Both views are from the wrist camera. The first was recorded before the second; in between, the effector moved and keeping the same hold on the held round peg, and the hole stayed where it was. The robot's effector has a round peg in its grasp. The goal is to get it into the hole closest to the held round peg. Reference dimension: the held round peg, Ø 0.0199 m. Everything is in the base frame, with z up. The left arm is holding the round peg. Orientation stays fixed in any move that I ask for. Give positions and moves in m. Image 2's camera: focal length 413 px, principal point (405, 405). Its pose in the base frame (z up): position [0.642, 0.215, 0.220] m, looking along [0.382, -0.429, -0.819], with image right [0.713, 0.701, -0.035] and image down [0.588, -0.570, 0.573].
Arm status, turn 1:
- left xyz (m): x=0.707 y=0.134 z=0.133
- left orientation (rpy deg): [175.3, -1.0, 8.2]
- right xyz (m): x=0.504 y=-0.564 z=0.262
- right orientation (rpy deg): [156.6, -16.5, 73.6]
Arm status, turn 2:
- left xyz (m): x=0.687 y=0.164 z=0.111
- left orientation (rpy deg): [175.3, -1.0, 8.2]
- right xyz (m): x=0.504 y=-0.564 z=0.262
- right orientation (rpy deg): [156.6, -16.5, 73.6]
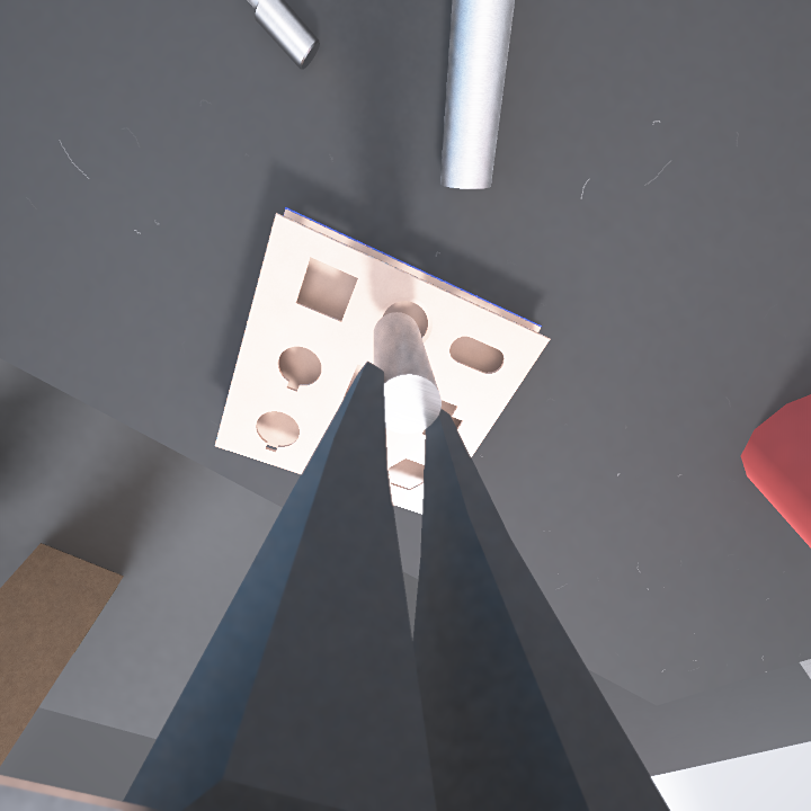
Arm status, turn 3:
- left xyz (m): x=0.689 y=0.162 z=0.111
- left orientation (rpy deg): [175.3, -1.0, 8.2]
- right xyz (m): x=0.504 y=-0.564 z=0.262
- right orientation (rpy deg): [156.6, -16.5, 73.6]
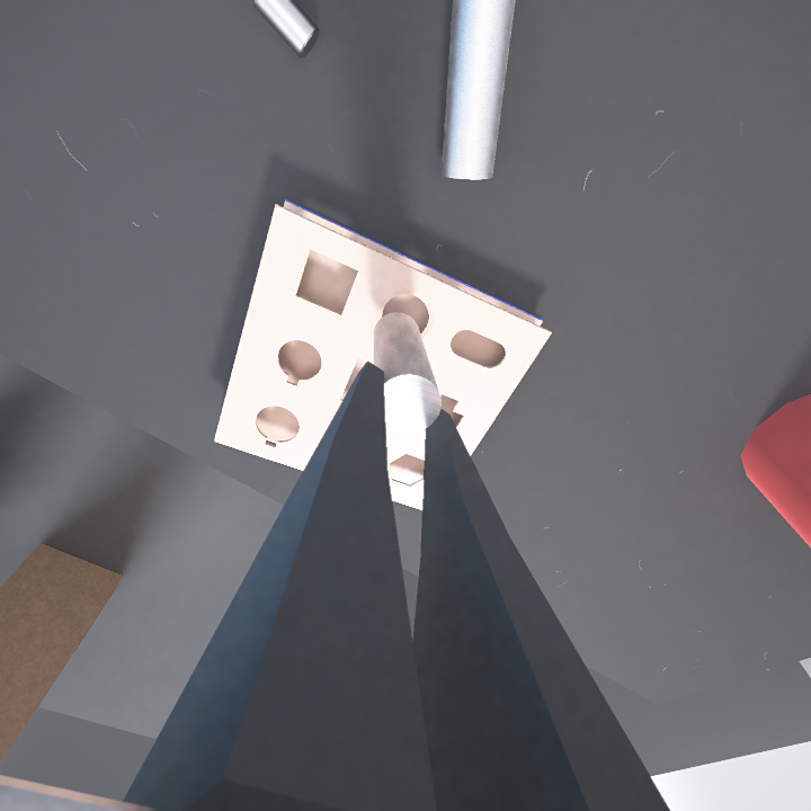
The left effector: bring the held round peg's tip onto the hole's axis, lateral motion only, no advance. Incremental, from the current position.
x=0.000 y=0.005 z=0.000
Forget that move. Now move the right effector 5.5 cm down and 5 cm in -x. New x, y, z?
x=0.454 y=-0.564 z=0.207
